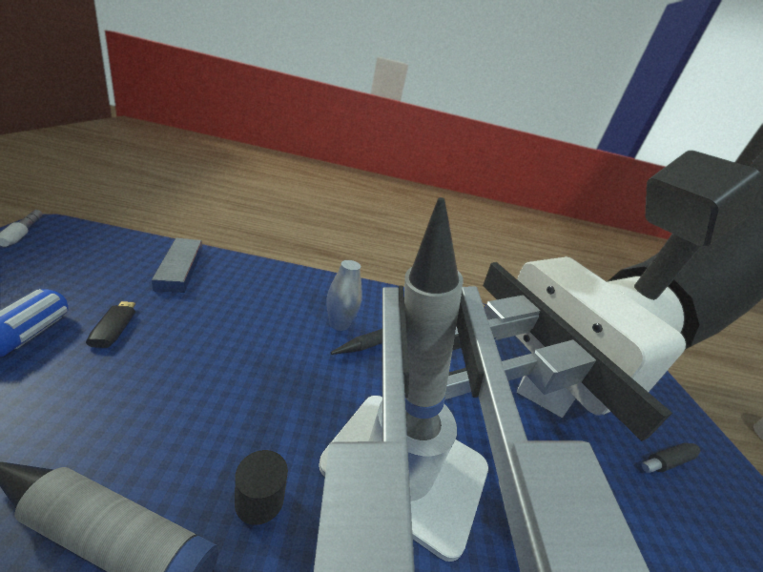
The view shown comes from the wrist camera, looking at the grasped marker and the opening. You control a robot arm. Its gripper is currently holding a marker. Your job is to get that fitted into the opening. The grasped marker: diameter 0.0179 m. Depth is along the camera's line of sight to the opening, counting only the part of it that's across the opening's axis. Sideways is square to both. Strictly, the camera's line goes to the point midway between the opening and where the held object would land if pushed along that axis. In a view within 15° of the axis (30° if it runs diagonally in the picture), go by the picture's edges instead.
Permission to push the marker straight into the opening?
No. Tilt the marker's upper end 9 degrees to the right and 12 degrees further from the camera, pivoting on its lower end. Shift the marker 1.0 mm to the right and 1.9 mm nearer to the camera. Then slide it straight in.
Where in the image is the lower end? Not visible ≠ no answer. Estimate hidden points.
(422, 400)
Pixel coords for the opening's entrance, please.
(417, 418)
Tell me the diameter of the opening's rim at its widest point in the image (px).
50 px
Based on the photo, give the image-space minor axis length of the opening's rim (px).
37 px
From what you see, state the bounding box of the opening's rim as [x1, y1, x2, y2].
[394, 399, 441, 440]
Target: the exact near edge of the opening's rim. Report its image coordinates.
(410, 437)
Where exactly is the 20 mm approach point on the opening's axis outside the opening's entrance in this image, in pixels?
(430, 385)
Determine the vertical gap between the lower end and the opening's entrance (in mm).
8.8 mm
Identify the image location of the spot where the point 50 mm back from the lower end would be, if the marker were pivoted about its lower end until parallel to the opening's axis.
(460, 302)
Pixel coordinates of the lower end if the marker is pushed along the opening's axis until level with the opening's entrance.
(416, 414)
